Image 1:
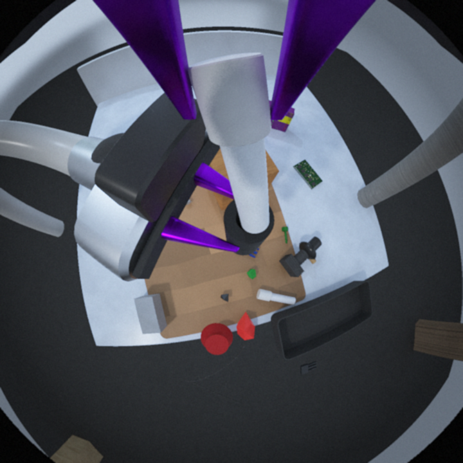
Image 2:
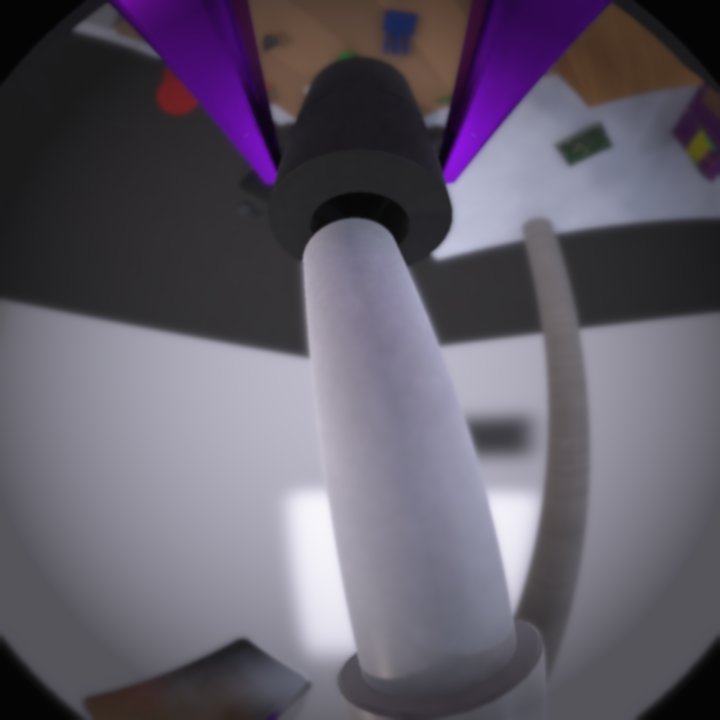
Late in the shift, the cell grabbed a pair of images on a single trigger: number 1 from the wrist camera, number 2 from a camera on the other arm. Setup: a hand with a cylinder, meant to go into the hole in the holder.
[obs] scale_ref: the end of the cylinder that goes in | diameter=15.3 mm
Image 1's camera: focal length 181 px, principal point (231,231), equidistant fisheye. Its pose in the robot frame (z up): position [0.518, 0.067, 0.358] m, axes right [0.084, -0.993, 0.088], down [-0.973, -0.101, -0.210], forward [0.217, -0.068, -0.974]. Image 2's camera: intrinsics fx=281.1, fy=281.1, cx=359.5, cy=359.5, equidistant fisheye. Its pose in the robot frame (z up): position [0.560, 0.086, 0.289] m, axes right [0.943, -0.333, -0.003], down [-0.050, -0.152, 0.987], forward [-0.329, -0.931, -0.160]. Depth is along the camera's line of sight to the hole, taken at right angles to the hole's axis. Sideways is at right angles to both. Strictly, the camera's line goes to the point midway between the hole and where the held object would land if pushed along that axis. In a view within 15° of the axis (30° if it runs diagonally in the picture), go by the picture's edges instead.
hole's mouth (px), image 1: (249,218)
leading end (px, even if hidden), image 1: (255,222)
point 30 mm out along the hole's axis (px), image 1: (256,194)
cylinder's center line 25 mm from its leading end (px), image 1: (250,191)
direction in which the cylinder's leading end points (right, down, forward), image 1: [0.19, 0.50, 0.84]
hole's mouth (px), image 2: (360,228)
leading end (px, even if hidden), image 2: (349,254)
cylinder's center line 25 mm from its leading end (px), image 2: (382,391)
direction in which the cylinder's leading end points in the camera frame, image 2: [-0.17, -0.84, 0.52]
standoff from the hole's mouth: 2.2 mm
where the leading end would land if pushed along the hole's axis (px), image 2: (349,243)
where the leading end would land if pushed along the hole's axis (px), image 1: (254,223)

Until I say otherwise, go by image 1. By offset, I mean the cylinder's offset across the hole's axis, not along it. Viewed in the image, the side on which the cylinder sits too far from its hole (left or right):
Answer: Right

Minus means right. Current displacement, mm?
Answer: -4.0 mm

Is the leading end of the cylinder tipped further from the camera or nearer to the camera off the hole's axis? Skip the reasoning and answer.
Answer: nearer

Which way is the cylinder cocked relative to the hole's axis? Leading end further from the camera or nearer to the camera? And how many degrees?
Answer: 11° nearer

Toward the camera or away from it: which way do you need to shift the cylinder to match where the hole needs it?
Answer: Away

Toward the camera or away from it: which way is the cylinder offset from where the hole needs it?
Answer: Toward

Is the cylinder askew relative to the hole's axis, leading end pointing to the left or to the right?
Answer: right

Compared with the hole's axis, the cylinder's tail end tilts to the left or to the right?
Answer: left

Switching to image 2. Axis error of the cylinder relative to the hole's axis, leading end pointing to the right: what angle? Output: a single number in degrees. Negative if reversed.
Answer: -9

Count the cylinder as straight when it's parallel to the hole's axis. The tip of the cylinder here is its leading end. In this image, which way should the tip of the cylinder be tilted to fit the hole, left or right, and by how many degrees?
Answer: Right, 9 degrees
